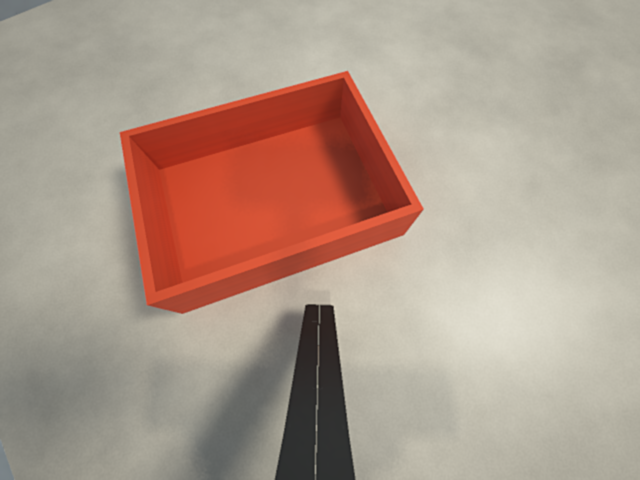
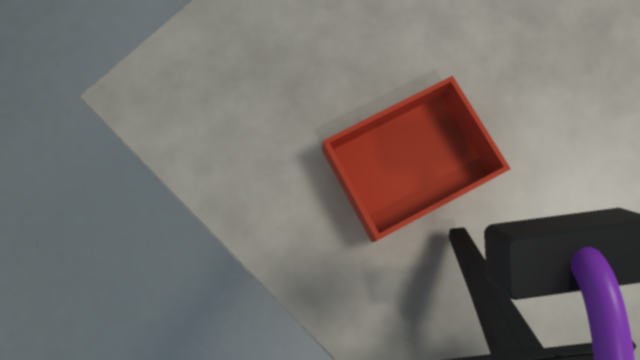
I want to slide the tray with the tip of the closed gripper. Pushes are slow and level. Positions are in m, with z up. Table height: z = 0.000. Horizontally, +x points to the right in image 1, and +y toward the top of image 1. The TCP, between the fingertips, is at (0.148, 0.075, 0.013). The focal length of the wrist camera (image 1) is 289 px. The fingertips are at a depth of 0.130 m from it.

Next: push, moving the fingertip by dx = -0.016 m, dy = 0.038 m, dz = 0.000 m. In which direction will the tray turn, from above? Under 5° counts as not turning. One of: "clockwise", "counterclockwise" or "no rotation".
no rotation

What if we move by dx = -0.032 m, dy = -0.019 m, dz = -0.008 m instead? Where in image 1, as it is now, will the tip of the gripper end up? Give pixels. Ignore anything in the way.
(248, 355)

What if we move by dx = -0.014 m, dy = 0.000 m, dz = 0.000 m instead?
(287, 310)
